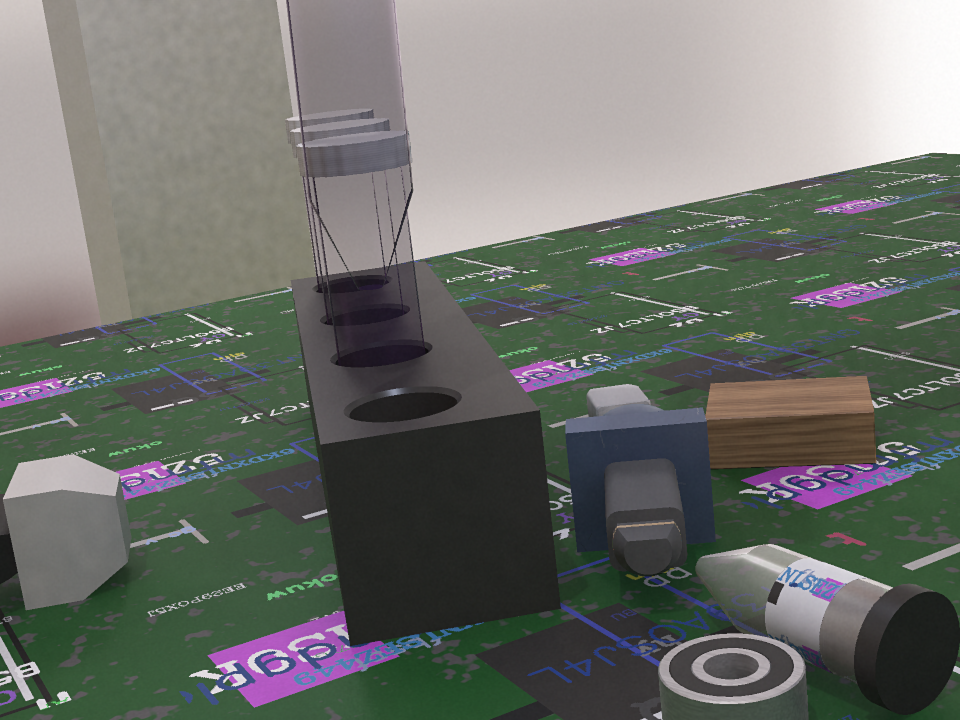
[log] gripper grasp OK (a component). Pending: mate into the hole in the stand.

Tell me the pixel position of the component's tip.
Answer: x=370, y=287
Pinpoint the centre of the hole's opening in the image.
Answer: x=402, y=403
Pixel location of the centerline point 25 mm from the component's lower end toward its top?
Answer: x=359, y=180
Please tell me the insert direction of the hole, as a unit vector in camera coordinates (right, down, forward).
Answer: [0.11, 0.96, 0.24]
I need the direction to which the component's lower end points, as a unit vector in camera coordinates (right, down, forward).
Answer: [0.08, 0.97, 0.25]
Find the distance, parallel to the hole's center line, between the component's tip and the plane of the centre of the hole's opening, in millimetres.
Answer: 29 mm
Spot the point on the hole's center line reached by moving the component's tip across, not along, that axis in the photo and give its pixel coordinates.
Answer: x=387, y=285
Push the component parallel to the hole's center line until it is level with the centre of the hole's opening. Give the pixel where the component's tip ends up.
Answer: x=386, y=405
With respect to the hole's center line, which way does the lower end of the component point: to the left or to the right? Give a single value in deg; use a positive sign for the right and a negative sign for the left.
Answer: -2
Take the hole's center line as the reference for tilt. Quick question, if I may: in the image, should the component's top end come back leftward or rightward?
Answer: It should come back 2° leftward.
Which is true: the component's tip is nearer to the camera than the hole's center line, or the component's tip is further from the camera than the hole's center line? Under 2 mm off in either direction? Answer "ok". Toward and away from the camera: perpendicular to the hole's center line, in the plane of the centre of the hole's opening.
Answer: ok
